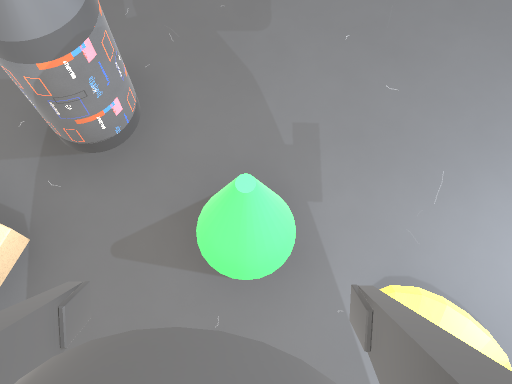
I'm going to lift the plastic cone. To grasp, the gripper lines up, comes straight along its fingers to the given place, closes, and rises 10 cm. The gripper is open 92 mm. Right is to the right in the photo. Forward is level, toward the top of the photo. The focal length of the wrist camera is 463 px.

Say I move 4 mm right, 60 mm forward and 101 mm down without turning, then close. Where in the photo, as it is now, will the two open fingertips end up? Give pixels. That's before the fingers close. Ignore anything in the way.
(163, 222) and (314, 224)

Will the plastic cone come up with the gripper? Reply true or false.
true

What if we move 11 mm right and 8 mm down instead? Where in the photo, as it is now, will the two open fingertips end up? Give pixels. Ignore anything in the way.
(126, 302) and (374, 305)
